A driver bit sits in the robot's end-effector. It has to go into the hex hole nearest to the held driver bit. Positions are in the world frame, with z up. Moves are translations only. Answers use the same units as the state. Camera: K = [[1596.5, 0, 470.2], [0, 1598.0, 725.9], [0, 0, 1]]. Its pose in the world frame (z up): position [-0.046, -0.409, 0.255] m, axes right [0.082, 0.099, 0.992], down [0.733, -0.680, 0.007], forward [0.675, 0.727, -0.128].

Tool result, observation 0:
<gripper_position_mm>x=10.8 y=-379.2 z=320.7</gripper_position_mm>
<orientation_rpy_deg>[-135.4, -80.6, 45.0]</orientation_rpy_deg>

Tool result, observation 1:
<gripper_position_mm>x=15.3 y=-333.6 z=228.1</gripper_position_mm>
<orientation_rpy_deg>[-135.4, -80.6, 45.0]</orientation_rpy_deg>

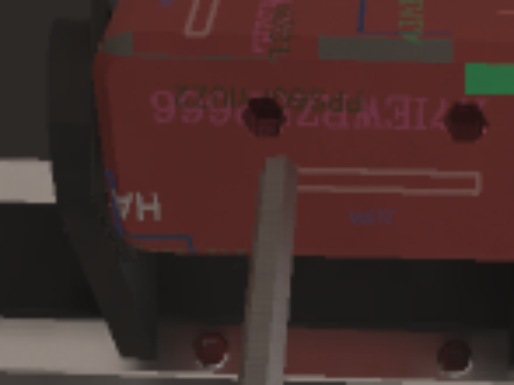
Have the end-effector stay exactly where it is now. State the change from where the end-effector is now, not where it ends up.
x=0.0 y=0.0 z=0.0

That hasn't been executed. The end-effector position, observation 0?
x=10.8 y=-379.2 z=320.7

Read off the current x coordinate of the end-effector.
15.3 mm
